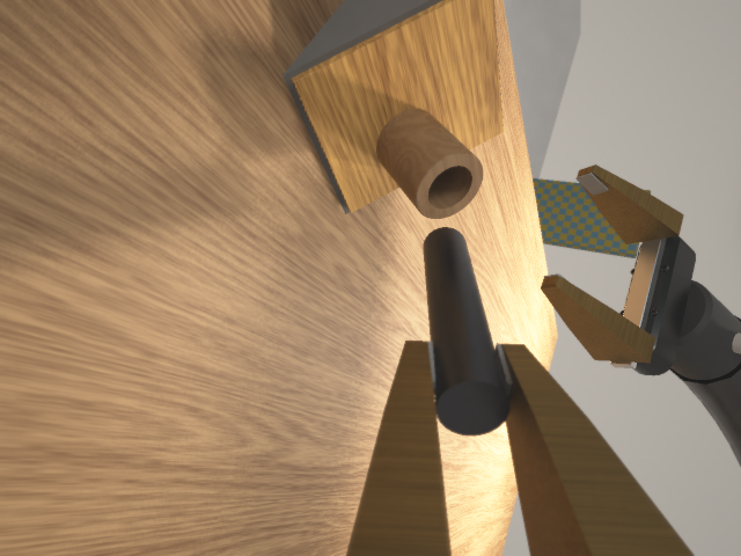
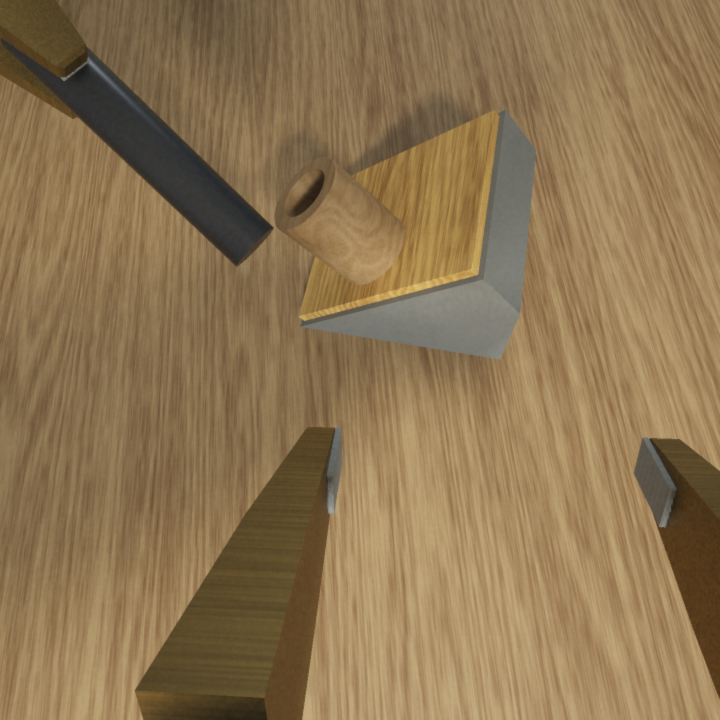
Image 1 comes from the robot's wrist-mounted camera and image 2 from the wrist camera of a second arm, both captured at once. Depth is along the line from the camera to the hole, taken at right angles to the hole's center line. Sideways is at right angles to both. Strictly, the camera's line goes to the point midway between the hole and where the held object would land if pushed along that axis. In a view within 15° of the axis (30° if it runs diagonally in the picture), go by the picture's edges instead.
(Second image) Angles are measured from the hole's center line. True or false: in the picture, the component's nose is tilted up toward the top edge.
False

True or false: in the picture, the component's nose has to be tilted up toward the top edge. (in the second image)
True

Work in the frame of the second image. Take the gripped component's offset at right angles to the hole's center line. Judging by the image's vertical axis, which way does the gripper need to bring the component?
Up

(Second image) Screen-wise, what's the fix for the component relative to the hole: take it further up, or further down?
Take it further up on the screen.

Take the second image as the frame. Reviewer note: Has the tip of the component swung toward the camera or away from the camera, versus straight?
The tip has swung 31° toward the camera.

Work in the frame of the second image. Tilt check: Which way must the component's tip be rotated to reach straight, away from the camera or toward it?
The tip must be rotated 31° away from the camera.
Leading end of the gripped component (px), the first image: (444, 247)
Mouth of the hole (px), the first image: (450, 188)
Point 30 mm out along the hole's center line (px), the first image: (488, 230)
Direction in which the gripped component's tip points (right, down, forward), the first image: [0.06, -0.48, 0.88]
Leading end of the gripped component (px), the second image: (255, 247)
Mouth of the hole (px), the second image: (303, 193)
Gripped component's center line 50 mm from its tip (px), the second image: (149, 146)
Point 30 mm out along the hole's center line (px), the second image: (242, 142)
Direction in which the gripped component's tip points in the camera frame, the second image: [0.71, 0.68, 0.16]
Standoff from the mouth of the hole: 6.5 mm
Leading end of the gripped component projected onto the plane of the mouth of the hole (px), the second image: (268, 256)
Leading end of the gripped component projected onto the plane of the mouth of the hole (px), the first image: (437, 238)

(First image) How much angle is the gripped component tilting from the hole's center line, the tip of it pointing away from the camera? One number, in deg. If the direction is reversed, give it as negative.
30

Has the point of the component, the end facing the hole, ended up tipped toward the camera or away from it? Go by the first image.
Away from it

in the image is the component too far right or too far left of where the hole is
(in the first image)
too far left

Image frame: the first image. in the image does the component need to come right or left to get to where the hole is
right
